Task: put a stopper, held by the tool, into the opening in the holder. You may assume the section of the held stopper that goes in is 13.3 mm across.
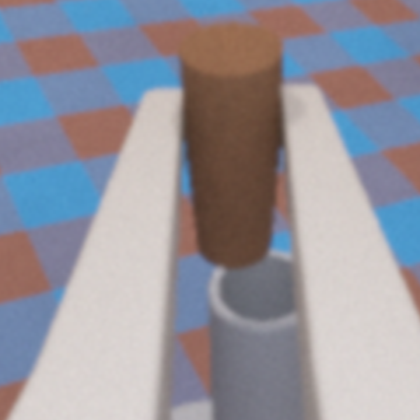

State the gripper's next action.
Move the stopper 4.1 mm right and 2.3 mm to the far side. Then push it straight in.

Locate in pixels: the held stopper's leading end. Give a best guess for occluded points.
[234, 242]

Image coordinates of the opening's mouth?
[263, 286]

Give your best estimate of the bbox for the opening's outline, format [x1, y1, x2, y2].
[218, 254, 308, 321]

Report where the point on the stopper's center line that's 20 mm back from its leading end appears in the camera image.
[232, 123]

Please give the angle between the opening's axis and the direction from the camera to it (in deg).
48

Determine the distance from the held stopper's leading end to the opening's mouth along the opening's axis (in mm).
10.0

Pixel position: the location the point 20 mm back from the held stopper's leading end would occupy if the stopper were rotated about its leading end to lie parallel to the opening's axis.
[232, 123]
